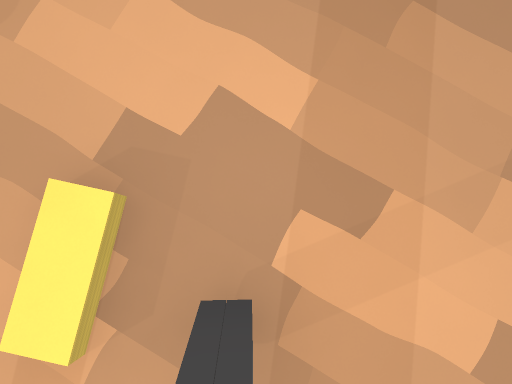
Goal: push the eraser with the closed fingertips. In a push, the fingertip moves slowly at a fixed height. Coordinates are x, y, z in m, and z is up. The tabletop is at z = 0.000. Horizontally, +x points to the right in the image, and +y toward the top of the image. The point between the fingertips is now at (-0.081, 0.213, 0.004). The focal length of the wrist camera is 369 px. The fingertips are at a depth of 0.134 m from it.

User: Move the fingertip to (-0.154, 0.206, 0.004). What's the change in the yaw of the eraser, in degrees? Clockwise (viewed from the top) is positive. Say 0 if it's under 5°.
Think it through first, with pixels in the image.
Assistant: The push goes from (227, 325) to (24, 344).
In the image, it goes mostly left.
The center of mass is at (67, 267).
The push's line passes below the center of mass.
Pushing left, below the center of mass, turns it clockwise.
Answer: 42

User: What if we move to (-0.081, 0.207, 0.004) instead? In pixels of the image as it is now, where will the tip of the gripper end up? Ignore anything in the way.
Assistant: (227, 342)

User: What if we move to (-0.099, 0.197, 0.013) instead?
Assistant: (171, 380)
